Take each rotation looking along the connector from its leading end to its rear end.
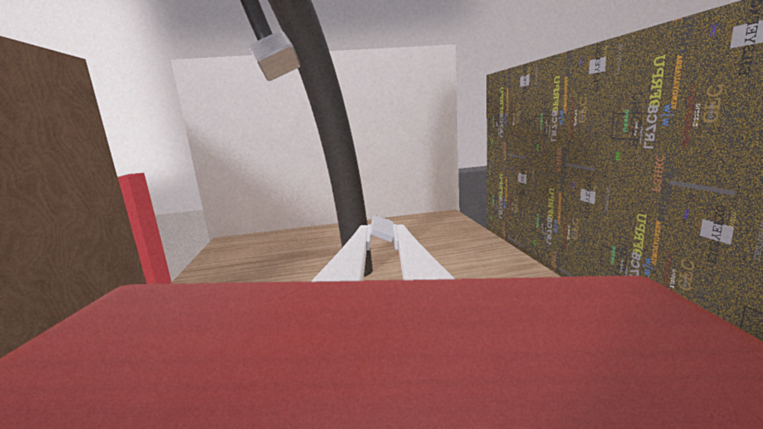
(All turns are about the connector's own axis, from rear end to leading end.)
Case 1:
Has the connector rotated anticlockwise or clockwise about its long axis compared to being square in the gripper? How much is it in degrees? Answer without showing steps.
22° anticlockwise
